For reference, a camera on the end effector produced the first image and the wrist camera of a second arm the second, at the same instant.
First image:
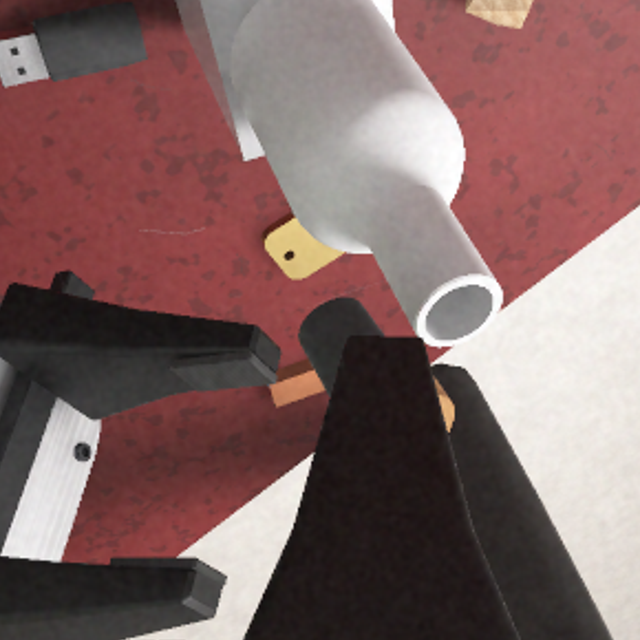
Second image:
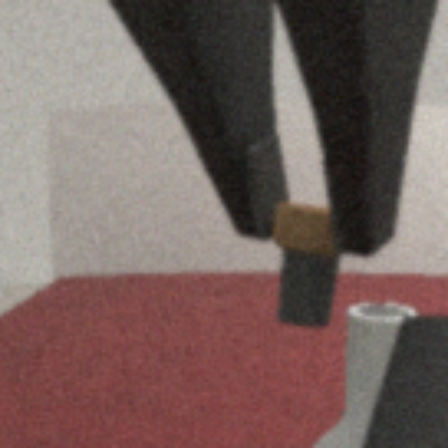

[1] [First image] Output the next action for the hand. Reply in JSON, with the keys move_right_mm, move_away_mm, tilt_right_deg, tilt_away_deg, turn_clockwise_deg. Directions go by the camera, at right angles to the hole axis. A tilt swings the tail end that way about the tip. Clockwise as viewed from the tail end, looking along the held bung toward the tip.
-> {"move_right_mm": 19.1, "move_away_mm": 13.5, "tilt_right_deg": -6, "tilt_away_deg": -5, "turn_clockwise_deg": 0}
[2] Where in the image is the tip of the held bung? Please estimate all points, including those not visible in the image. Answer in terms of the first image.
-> [331, 325]
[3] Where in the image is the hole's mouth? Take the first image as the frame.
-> [459, 313]
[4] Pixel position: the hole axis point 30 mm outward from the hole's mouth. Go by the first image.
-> [538, 448]
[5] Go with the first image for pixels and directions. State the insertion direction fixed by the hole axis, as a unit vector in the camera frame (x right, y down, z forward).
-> [-0.35, -0.75, 0.55]
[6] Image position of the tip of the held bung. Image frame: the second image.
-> [303, 322]
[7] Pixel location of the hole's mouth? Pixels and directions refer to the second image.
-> [381, 311]
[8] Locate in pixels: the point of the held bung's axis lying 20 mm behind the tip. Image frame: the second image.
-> [315, 229]
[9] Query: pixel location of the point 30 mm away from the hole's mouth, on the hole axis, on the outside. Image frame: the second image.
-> [387, 182]
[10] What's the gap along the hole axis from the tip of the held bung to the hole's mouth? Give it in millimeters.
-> 0.9 mm
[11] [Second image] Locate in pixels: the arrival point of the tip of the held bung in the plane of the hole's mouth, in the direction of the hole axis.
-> [303, 326]
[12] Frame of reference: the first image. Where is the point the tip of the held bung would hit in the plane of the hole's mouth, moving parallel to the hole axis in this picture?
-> [330, 321]
